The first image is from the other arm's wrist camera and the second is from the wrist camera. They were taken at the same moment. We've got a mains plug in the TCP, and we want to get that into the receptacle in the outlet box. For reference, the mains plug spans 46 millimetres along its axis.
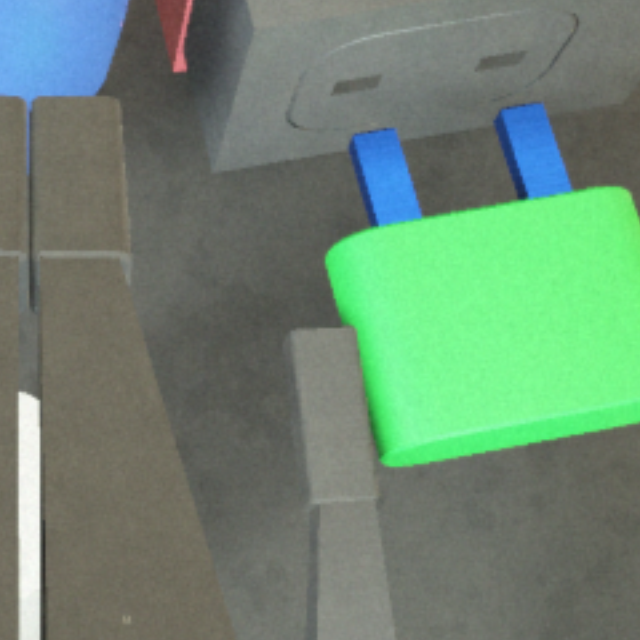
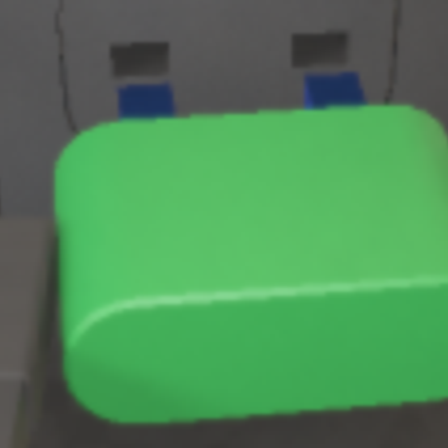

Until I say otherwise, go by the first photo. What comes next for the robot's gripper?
It's lined up and straight, so slide it straight in.
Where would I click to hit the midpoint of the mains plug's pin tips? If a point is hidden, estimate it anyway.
(443, 121)
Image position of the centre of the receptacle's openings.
(429, 73)
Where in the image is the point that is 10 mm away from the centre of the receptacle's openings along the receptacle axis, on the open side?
(448, 134)
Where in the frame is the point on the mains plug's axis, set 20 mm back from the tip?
(483, 249)
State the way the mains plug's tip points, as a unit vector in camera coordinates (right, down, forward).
[-0.19, -0.91, 0.38]
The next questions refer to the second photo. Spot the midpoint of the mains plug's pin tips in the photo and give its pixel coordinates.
(237, 90)
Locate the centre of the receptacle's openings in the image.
(230, 54)
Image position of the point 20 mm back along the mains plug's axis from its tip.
(258, 192)
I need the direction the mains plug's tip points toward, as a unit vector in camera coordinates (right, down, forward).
[-0.13, -0.64, 0.76]
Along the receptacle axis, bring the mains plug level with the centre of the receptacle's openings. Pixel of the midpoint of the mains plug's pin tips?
(230, 54)
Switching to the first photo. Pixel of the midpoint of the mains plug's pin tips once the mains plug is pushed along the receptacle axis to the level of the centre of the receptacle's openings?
(428, 73)
